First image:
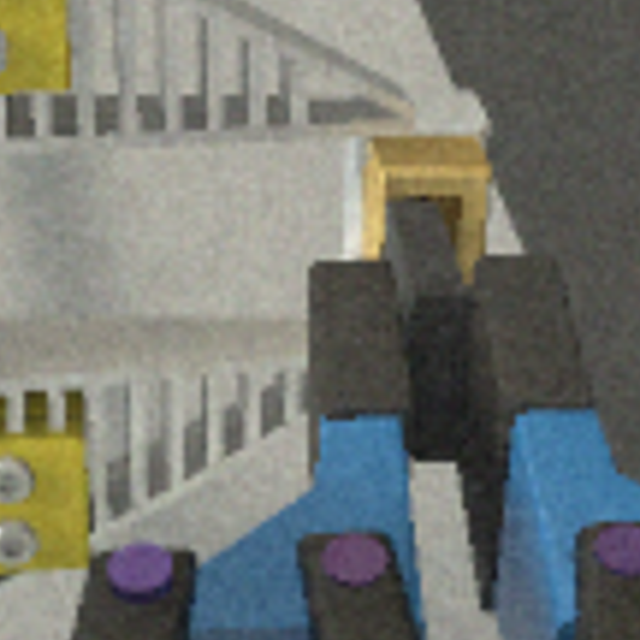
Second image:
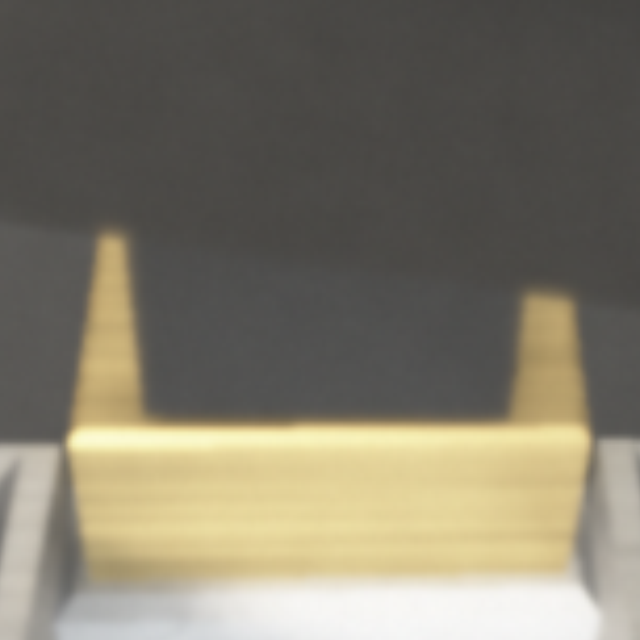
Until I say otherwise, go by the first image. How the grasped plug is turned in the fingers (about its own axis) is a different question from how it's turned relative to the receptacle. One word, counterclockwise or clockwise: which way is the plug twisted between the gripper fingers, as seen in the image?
clockwise
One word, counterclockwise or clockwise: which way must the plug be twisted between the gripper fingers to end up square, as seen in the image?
counterclockwise
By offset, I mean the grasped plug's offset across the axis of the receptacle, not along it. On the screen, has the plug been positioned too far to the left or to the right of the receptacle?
It has been positioned too far to the left.
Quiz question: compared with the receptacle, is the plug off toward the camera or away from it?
Toward it
